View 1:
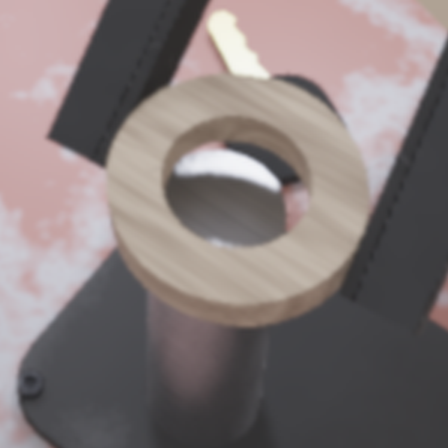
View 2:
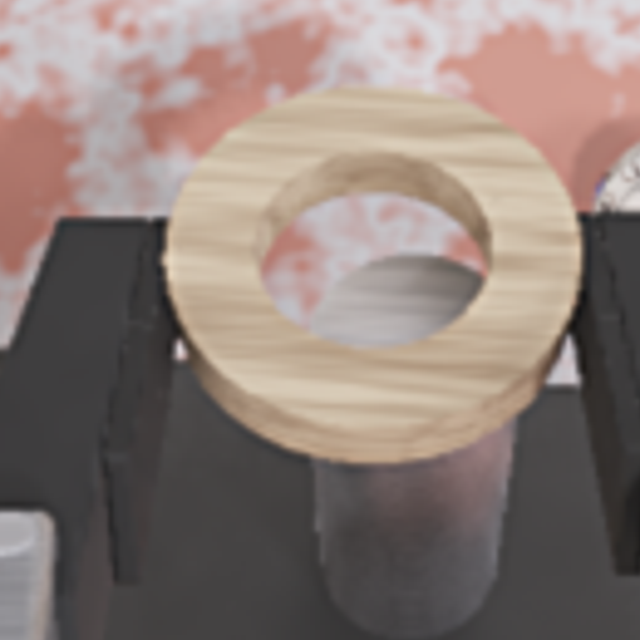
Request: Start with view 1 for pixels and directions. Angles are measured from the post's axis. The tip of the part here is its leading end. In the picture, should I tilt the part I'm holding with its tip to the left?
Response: Yes
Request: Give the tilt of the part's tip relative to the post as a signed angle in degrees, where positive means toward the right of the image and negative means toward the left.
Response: +3°
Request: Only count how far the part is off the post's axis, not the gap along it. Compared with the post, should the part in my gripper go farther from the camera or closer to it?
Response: It should go farther from the camera.
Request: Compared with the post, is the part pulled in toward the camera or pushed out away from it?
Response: Pulled in
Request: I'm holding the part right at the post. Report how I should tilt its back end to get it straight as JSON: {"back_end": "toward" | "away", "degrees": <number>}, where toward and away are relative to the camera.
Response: {"back_end": "away", "degrees": 5}
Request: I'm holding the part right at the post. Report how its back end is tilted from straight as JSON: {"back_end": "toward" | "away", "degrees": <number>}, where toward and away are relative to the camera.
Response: {"back_end": "toward", "degrees": 5}
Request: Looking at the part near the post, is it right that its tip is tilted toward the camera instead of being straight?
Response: No
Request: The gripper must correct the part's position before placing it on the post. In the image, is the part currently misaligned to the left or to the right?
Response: To the right
